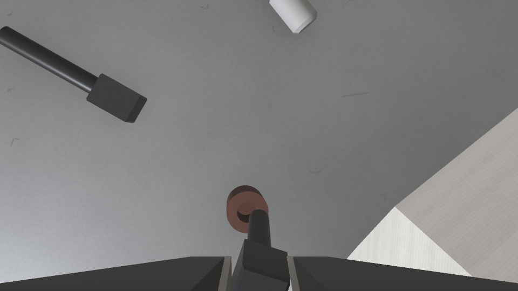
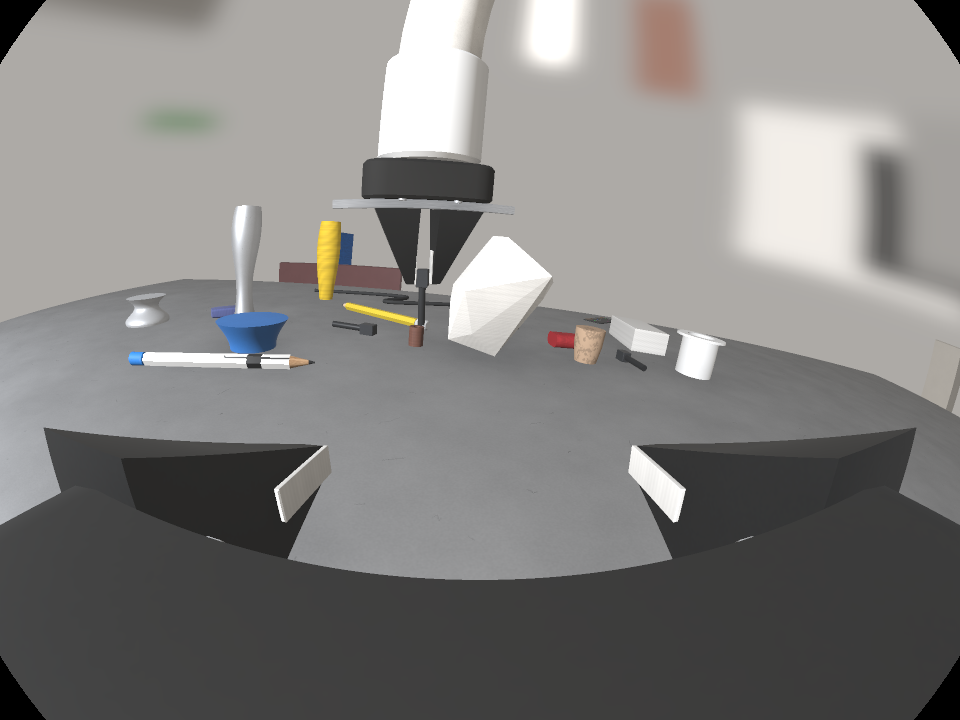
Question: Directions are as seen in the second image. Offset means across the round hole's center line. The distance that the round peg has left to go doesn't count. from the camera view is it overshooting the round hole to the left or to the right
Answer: to the right
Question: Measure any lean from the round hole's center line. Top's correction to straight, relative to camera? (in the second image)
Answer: 7.0° away from the camera.
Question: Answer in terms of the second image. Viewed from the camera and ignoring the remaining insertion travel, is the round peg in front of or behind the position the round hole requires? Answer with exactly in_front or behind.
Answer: in_front
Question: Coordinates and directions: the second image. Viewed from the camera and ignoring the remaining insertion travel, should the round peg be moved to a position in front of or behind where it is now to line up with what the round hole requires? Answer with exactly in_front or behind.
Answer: behind
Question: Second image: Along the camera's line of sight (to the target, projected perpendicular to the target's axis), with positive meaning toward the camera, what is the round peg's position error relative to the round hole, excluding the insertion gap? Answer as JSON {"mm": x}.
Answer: {"mm": 0.9}
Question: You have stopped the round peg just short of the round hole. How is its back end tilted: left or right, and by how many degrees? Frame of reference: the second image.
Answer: Left, 3.3°
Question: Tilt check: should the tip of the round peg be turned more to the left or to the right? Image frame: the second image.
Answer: left
